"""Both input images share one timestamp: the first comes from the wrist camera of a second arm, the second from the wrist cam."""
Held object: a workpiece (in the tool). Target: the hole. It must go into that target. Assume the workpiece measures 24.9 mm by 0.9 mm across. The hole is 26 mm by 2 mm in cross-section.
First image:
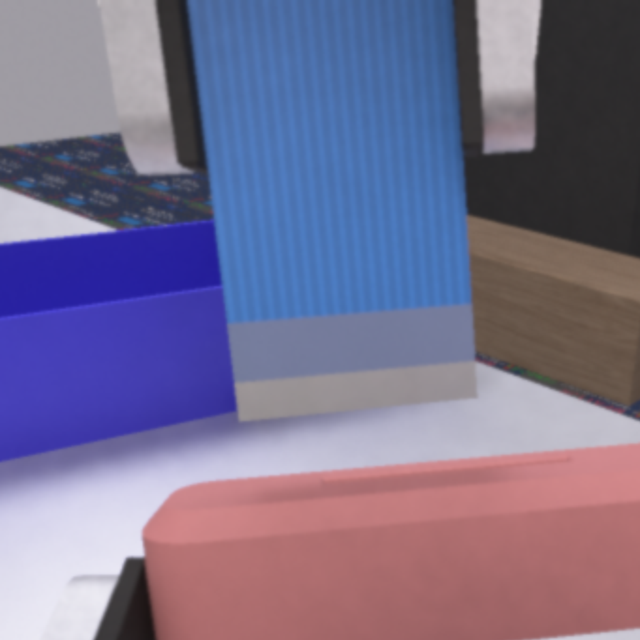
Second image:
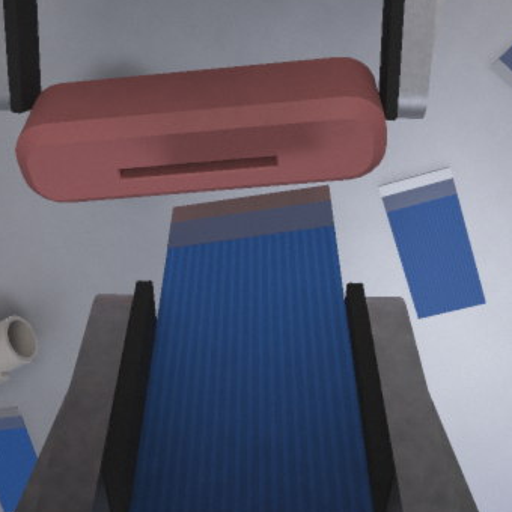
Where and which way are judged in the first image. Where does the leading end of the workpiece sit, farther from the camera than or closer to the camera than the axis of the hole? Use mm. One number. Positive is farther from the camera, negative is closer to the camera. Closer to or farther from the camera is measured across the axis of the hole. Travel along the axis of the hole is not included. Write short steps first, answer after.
The first image: leading end at x=360, y=408, hole at x=447, y=469
The second image: leading end at x=250, y=198, hole at x=197, y=168
Let g be the gap along the axis, d the offset away from the first image's camera, and s the offset to the right in the first image
s ≈ -8.6 mm
In the first image it looks 6.9 mm out along the axis: 0.97 g + 0.24 d + 0.01 s = 6.9
In the second image it looks 3.7 mm out along the axis: 0.58 g + 0.8 d + 0.16 s = 3.7
Solving: g = 6.9 mm, d = 1.4 mm
Answer: 1.4

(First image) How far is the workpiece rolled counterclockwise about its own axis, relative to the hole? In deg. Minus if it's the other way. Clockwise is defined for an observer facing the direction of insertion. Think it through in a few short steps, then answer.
Across its leading end, its midline runs from x=241, y=420 to x=474, y=397
Matched to the hole, that would run from x=241, y=418 to x=476, y=399
So it's rolled about 4° counterclockwise
Answer: 4

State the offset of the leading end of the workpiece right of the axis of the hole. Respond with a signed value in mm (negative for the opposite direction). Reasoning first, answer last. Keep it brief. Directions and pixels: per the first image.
Leading end at x=360, y=408, hole at x=447, y=469
Gap along the axis ≈ 6.9 mm
Pushed straight in, it lands at x=366, y=472
Its miss has a component of 81.7 px left
Scale that way ≈ 9.45 px/mm
Offset = 81.7 / 9.45 = 8.6 mm
Answer: -8.6

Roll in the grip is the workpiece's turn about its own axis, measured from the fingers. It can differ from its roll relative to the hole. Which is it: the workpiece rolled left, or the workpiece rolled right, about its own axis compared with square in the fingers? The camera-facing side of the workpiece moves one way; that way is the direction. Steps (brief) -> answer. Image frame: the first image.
Across its leading end, its midline runs from x=241, y=420 to x=474, y=397
Square in the fingers, that would run from x=244, y=416 to x=477, y=401
So it's rolled about 11° right
Answer: Right
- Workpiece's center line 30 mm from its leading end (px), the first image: x=333, y=106
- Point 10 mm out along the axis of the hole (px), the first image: x=441, y=375
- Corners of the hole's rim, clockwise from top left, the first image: x=324, y=477, x=566, y=456, x=570, y=460, x=323, y=482
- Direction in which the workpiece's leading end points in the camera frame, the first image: [0.06, 0.97, 0.24]
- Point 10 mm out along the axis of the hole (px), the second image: x=193, y=206
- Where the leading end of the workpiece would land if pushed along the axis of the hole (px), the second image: x=250, y=172

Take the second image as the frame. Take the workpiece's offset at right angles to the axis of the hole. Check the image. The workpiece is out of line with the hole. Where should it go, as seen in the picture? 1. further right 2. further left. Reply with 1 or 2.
2

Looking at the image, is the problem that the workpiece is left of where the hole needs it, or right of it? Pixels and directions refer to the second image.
It's right of it.
